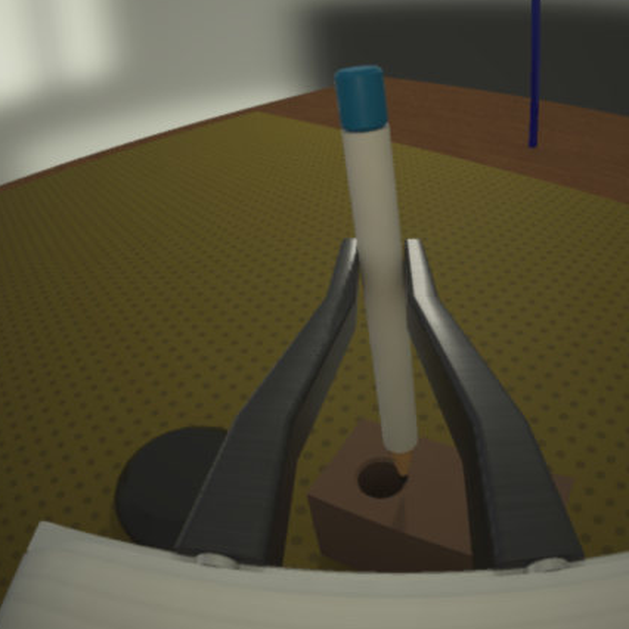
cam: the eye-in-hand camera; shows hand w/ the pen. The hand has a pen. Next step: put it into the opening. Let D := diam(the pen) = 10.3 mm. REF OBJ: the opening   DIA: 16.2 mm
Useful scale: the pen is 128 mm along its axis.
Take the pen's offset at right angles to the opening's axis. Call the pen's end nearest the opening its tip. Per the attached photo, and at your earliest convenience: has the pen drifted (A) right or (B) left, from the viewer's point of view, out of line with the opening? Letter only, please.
A
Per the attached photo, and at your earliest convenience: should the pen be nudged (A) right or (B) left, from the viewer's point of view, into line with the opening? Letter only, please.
B
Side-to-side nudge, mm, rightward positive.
-8 mm
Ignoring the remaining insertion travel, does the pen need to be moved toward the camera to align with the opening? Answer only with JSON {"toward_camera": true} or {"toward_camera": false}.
{"toward_camera": false}
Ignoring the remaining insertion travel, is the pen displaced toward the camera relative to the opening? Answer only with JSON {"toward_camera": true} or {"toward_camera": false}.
{"toward_camera": true}
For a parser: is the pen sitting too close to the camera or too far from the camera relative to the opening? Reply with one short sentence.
It is too close to the camera.
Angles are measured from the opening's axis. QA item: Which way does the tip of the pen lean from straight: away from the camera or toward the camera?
The tip leans 2° toward the camera.
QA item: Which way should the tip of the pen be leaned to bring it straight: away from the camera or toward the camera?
The tip should be leaned 2° away from the camera.
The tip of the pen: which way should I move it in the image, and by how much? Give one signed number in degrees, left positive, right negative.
3°
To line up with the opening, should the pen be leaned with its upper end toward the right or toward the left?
Its upper end should be leaned toward the right.
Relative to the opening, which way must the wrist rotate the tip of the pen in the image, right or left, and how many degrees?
Left, 3 degrees
